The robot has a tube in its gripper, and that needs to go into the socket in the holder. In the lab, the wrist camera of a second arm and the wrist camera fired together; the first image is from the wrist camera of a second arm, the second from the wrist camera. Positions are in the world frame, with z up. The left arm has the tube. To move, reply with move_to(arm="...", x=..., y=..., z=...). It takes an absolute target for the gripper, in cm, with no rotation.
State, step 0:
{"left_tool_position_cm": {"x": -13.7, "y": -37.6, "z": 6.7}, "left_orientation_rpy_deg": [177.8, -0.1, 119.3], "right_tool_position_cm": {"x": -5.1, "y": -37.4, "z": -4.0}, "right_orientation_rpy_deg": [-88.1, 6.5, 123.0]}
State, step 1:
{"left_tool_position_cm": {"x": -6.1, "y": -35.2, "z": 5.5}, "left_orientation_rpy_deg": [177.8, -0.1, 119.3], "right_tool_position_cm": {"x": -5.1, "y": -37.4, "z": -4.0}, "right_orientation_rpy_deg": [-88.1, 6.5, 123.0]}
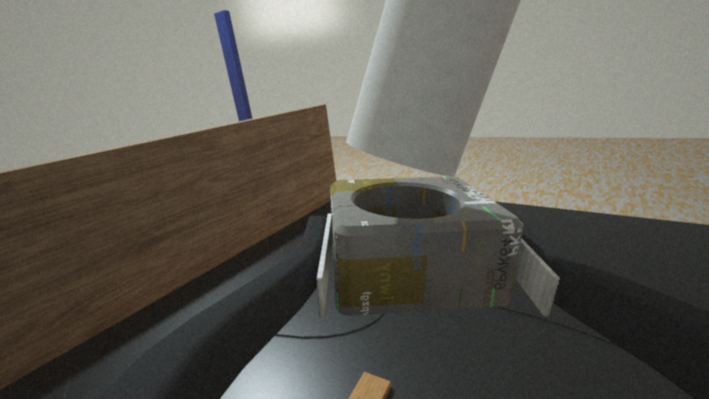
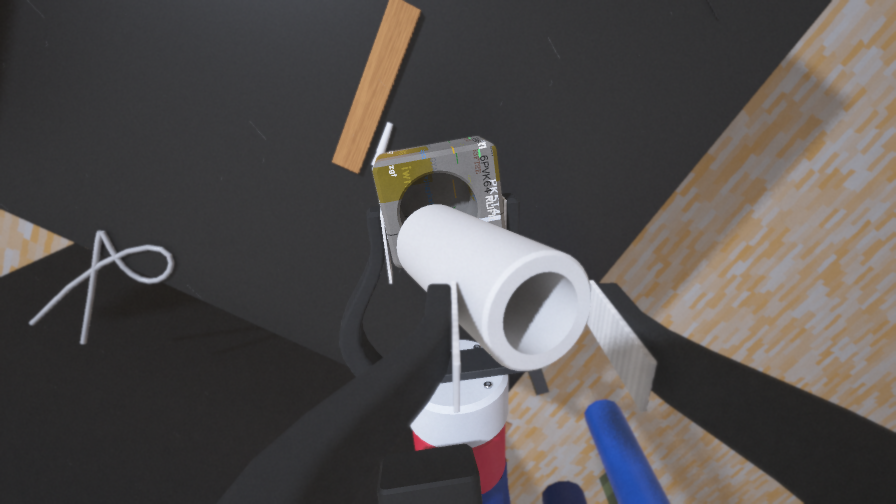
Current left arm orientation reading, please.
[177.8, -0.1, 119.3]
